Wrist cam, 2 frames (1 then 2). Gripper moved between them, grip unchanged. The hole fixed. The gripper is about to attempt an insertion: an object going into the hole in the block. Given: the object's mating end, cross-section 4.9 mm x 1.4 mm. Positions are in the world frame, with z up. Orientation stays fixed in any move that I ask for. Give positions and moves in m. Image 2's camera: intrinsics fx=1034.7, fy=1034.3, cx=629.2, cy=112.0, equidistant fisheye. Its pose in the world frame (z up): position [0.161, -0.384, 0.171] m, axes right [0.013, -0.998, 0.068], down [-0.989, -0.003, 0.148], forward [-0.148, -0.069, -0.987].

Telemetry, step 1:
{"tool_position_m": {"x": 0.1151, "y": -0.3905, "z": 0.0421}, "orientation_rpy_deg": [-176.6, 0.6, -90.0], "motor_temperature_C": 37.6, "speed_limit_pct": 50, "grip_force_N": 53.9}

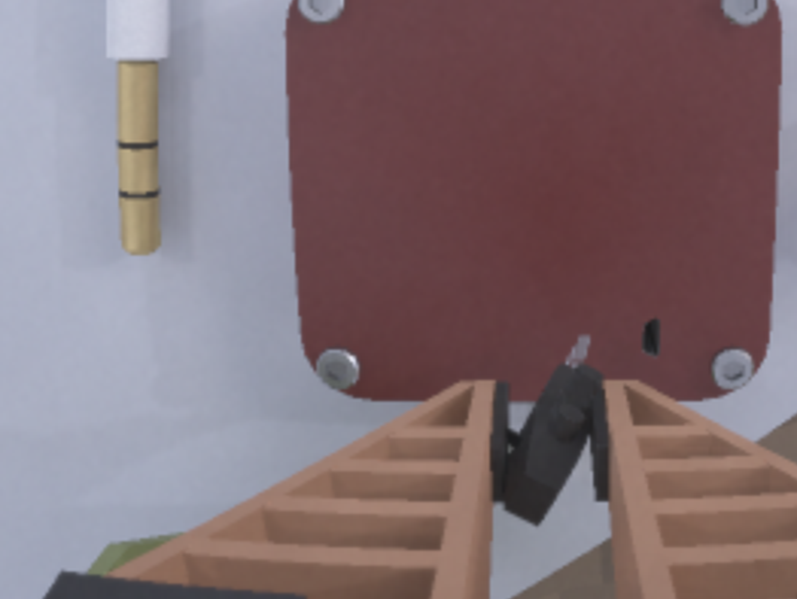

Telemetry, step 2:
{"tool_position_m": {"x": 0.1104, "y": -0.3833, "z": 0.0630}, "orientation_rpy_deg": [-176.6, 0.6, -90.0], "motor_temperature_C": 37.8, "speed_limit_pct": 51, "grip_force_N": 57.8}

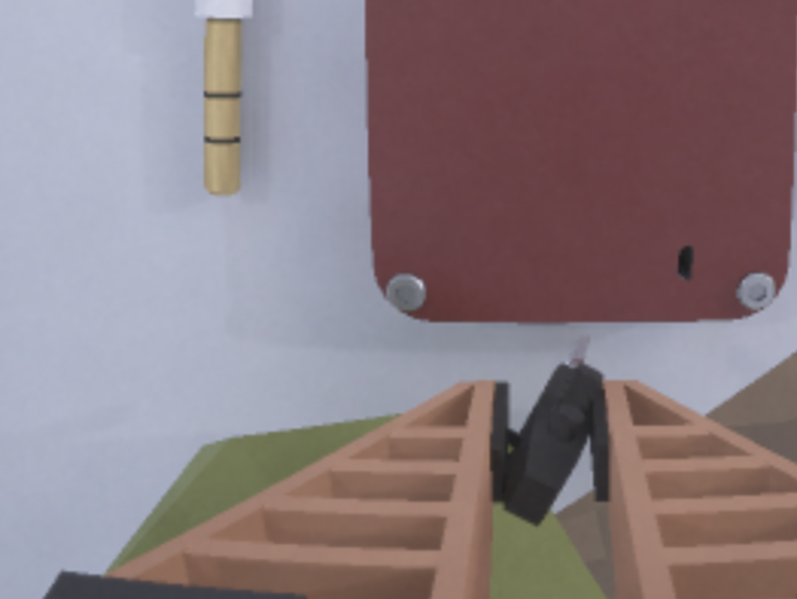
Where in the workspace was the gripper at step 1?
{"x": 0.1151, "y": -0.3905, "z": 0.0421}
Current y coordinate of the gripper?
-0.3833 m
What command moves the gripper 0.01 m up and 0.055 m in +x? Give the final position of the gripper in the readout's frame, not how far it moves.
{"x": 0.1654, "y": -0.3833, "z": 0.0730}
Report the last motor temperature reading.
37.8 C
